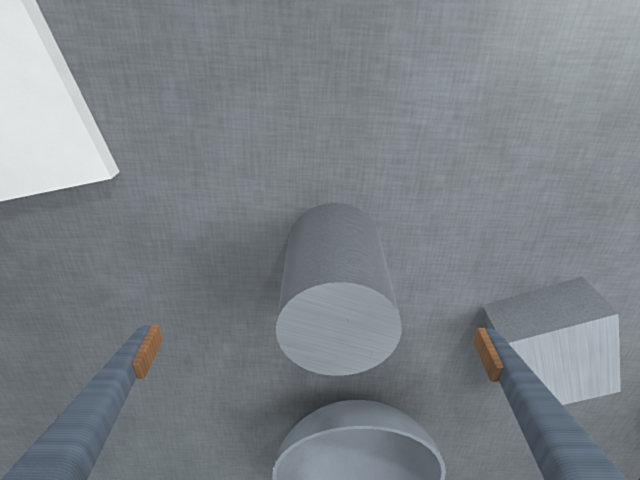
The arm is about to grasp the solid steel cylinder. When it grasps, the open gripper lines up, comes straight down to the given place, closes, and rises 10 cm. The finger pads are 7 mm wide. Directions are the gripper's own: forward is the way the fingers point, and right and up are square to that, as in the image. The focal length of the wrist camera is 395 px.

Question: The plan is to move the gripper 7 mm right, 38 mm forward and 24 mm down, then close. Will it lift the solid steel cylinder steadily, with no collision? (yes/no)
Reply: yes
